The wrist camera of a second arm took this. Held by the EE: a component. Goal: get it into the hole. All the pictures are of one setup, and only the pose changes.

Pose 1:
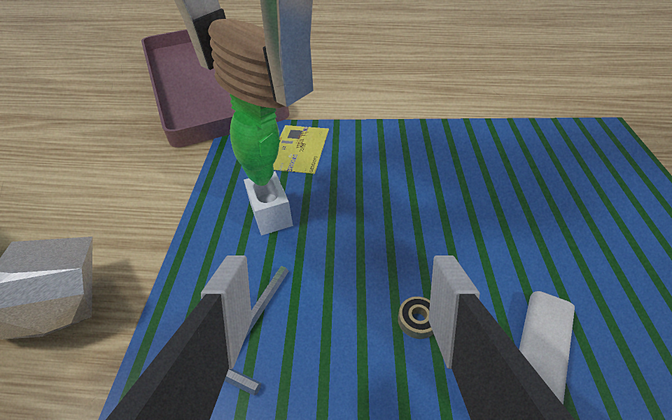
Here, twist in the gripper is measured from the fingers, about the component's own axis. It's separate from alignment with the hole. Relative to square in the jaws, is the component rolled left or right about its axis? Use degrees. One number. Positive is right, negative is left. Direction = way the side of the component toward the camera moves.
-1.7

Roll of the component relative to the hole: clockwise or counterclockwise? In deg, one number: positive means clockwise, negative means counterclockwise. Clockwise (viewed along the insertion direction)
-24.4
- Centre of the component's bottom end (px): [258, 178]
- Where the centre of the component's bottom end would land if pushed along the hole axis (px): [261, 190]

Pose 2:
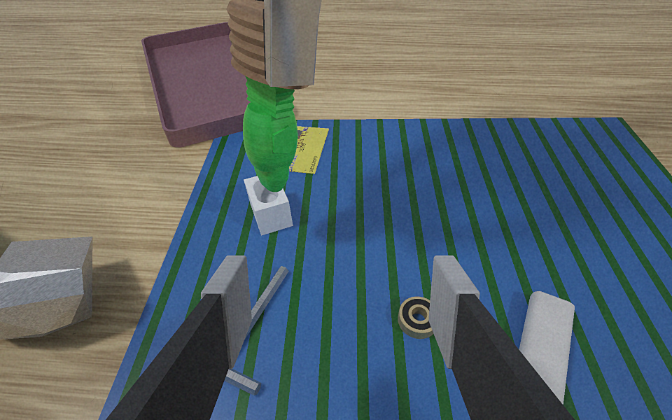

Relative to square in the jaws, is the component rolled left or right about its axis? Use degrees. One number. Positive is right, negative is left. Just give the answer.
17.9

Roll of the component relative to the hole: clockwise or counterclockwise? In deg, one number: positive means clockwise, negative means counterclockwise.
-17.9
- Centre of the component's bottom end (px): [271, 185]
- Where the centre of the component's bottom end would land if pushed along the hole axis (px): [278, 217]

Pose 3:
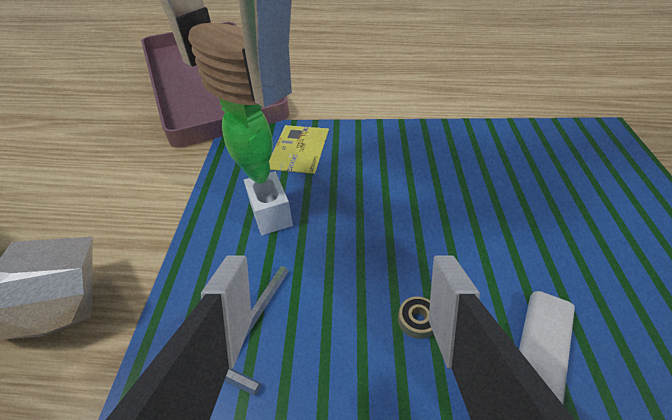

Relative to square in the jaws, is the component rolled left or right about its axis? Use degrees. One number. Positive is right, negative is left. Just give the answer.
-3.1

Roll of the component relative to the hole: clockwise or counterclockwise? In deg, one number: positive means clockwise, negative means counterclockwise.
-22.9
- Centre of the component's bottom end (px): [257, 176]
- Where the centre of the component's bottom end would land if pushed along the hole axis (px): [259, 185]

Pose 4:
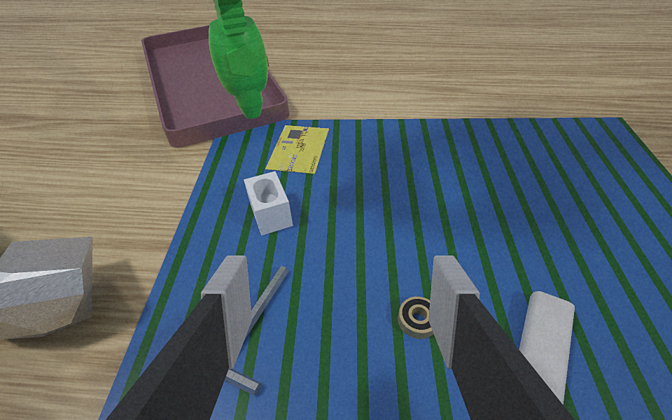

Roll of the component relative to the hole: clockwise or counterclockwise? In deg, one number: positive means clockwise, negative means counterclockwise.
1.1
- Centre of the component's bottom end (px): [251, 111]
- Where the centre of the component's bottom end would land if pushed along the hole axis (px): [268, 188]

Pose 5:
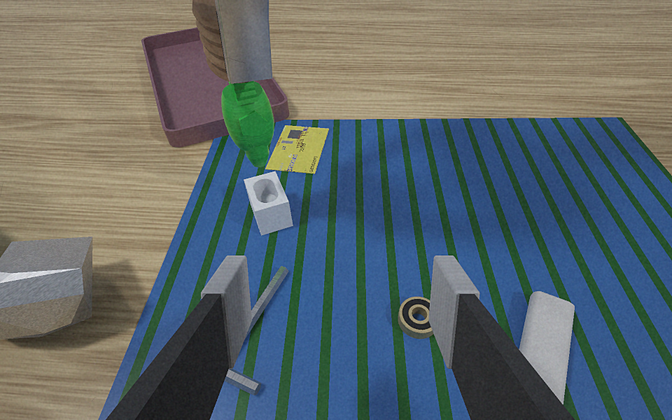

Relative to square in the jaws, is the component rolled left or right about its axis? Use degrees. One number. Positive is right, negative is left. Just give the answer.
0.0

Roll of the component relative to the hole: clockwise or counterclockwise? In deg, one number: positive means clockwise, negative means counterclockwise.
0.0
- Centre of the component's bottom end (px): [258, 159]
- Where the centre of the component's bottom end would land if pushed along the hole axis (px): [265, 189]

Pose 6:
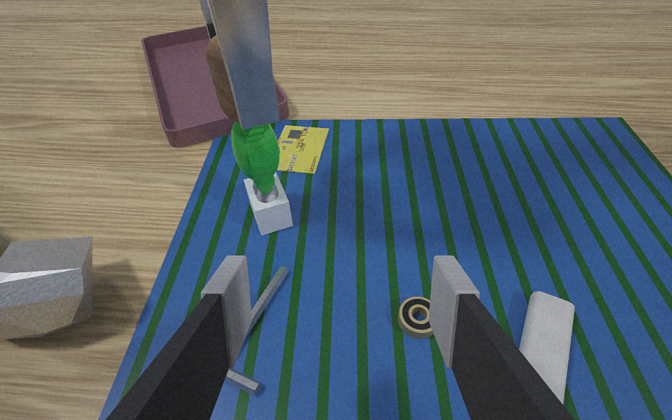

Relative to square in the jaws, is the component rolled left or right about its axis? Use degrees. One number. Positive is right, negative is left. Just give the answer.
0.0

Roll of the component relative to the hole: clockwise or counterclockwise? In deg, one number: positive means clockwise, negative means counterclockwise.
0.0
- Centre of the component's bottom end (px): [264, 186]
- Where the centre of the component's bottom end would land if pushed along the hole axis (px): [265, 189]

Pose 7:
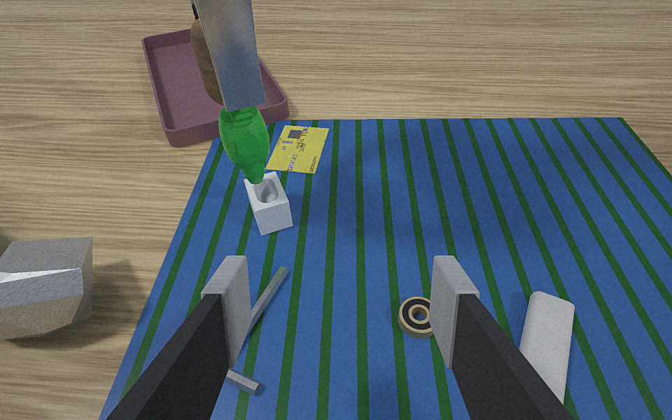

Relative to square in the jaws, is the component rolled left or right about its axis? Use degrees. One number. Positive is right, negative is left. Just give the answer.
0.0

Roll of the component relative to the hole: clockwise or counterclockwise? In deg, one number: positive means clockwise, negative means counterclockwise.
0.0
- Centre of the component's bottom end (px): [254, 176]
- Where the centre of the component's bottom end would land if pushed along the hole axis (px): [258, 191]

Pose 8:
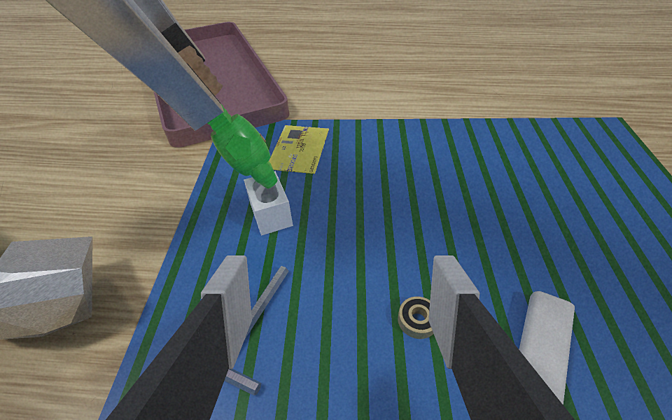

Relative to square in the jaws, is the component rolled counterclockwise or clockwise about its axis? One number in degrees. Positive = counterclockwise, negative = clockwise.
4.7

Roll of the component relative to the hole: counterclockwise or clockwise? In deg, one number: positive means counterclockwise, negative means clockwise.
0.0
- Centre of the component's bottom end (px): [271, 182]
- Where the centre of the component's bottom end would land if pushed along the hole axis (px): [273, 189]
